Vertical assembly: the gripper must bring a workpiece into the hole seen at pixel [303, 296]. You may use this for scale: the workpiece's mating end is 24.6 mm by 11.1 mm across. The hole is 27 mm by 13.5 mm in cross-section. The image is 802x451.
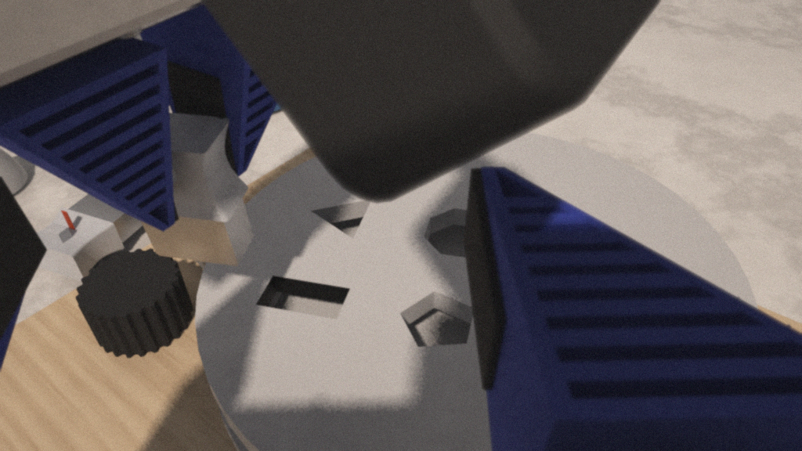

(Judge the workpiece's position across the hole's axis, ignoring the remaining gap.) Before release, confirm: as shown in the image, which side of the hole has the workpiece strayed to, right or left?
Left
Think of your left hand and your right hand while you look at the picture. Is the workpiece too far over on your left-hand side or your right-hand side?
It's too far over on the left-hand side.
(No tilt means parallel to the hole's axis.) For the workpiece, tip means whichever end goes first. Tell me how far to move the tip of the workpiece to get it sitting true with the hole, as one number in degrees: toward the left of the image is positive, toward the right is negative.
2°
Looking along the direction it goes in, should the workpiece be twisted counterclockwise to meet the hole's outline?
No.
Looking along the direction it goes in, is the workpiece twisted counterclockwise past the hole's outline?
Yes.
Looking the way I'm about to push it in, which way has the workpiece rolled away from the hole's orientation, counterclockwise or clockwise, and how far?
Counterclockwise, 2°.
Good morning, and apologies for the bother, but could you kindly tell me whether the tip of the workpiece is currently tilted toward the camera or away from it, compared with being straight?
Away
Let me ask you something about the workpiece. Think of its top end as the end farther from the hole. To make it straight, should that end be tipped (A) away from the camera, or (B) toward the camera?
A
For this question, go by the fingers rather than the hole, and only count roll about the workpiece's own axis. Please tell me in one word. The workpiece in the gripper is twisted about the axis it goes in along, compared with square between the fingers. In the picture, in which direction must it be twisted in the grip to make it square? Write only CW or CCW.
CW
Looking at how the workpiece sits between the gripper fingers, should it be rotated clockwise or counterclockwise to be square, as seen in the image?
Clockwise
